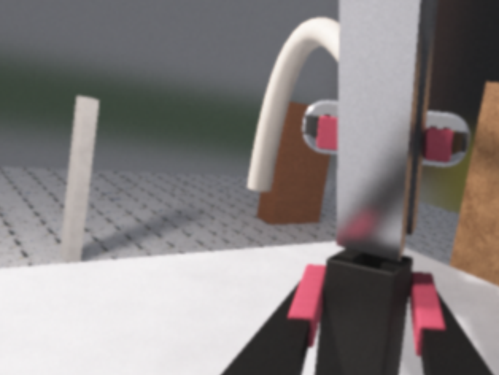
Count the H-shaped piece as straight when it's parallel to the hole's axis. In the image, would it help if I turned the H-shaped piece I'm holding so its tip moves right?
No
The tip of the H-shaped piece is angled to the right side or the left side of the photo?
It is angled to the right side.
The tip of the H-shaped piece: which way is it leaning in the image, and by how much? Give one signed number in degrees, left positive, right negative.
-3°
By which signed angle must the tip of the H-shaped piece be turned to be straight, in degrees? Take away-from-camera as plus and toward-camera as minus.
-20°
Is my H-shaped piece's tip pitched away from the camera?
Yes.
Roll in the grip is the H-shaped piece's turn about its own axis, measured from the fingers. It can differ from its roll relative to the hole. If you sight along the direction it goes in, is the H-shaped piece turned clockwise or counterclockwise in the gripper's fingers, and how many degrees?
Clockwise, 15 degrees
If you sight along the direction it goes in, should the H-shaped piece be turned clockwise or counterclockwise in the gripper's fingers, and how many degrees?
Counterclockwise, 15 degrees
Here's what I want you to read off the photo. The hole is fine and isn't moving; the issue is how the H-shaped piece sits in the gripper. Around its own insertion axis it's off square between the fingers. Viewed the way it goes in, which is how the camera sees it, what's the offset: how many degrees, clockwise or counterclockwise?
15 degrees clockwise
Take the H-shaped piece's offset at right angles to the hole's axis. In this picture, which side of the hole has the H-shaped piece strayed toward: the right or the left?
It has strayed toward the right.
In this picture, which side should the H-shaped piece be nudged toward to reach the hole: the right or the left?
It should be nudged toward the left.
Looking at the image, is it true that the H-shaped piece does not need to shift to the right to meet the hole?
Yes
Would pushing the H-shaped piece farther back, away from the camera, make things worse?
Yes
